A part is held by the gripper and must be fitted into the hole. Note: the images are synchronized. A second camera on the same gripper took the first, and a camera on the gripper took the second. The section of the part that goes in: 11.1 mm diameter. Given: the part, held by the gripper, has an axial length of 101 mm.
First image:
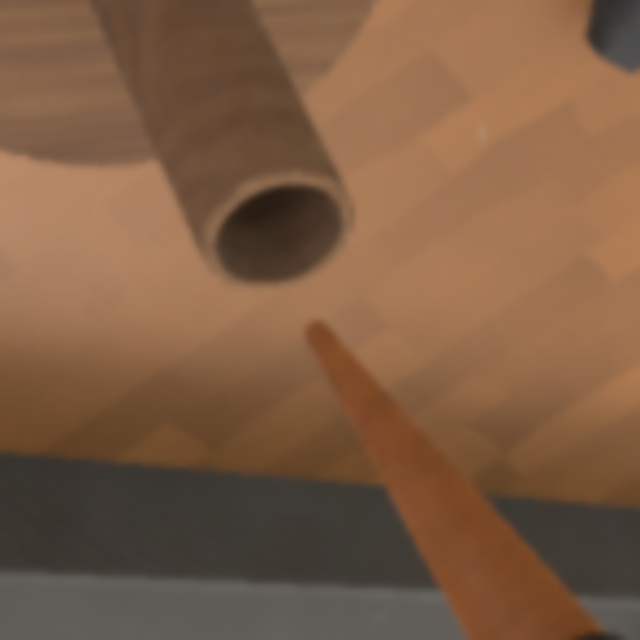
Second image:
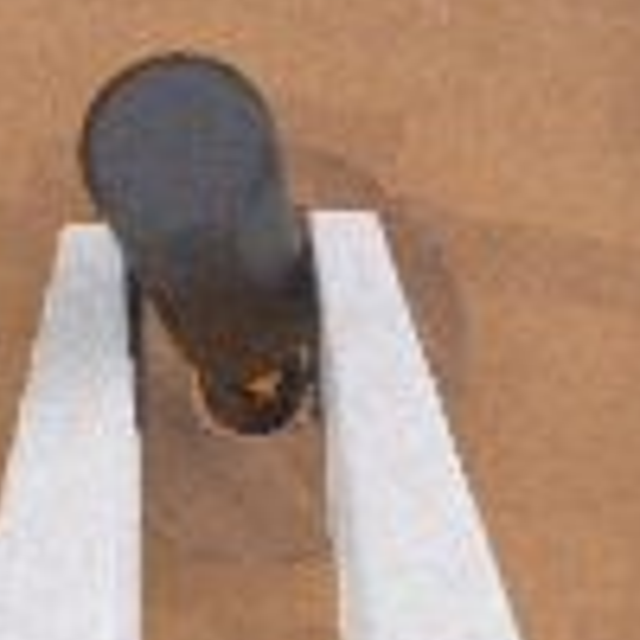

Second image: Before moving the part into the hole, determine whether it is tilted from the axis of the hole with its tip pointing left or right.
right
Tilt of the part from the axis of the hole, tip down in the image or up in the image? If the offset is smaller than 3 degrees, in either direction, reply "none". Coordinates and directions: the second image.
down
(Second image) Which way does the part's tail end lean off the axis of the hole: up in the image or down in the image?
up
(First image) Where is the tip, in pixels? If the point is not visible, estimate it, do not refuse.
[313, 328]
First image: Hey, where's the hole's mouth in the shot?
[279, 234]
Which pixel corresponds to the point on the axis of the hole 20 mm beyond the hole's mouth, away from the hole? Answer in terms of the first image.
[351, 387]
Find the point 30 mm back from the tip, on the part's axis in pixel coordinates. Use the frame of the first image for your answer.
[486, 572]
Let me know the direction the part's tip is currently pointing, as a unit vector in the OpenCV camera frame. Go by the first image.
[-0.56, -0.78, 0.27]
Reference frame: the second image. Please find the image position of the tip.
[264, 384]
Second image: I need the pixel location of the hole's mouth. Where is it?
[253, 381]
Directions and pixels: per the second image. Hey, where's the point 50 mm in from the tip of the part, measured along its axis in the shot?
[233, 298]
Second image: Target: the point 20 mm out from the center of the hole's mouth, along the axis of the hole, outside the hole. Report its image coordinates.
[256, 393]
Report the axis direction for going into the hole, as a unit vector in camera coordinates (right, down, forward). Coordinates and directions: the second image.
[0.01, 0.06, 1.00]
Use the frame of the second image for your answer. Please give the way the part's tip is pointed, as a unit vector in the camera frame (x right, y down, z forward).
[0.09, 0.27, 0.96]
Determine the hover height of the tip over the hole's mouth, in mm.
11.3 mm
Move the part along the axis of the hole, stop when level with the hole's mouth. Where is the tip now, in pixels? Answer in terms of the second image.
[262, 378]
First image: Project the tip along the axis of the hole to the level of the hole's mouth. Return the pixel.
[273, 243]
